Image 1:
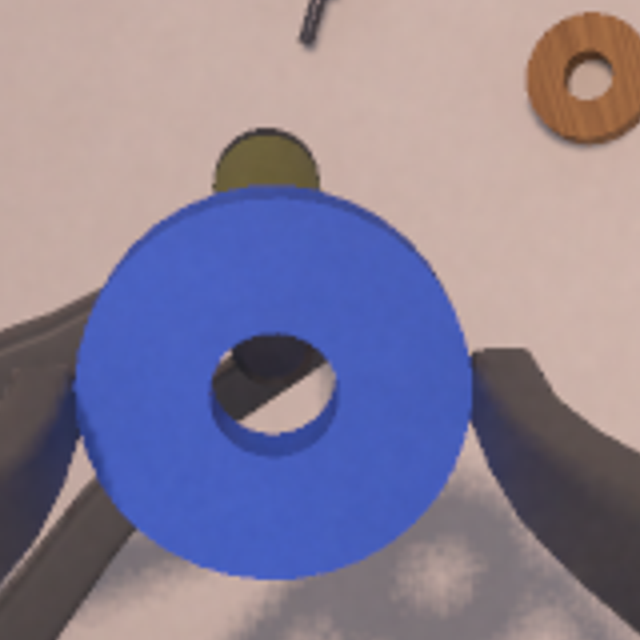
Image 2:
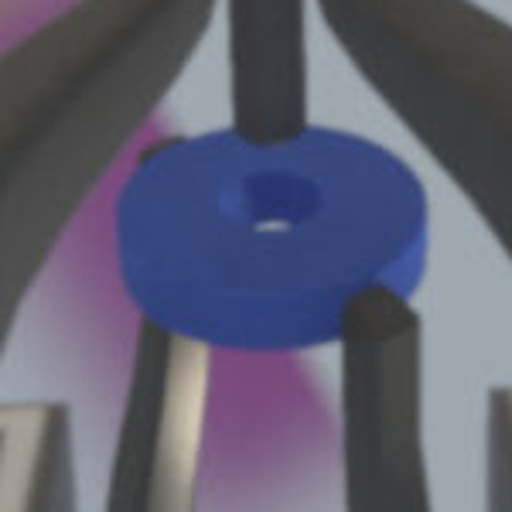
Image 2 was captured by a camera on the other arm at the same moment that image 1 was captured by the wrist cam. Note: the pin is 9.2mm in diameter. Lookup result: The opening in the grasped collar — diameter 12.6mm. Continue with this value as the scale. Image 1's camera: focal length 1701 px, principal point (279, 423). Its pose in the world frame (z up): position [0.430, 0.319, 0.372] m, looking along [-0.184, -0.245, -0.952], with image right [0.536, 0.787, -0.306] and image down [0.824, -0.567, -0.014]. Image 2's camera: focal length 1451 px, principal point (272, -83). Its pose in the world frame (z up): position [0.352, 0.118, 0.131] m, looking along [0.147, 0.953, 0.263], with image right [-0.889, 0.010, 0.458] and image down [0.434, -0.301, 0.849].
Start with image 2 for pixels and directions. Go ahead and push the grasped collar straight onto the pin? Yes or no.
Yes. It's lined up and straight, so guide it straight on.
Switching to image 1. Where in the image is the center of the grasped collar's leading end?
(273, 374)
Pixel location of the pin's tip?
(273, 348)
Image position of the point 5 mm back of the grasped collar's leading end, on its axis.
(273, 387)
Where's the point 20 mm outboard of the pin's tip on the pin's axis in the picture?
(275, 402)
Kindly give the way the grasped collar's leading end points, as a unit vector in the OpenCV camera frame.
[-0.01, -0.30, 0.95]
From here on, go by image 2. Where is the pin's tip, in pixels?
(270, 132)
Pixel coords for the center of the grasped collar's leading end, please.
(271, 199)
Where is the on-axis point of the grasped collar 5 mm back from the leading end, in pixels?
(272, 233)
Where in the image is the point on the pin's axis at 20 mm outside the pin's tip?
(274, 270)
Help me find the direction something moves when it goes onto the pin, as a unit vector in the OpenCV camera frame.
[-0.03, -0.93, -0.37]
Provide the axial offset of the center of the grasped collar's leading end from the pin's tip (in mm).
9.3 mm
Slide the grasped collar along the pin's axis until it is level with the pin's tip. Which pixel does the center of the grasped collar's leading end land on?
(269, 133)
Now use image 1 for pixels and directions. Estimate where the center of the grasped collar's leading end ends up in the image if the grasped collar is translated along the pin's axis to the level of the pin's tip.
(272, 350)
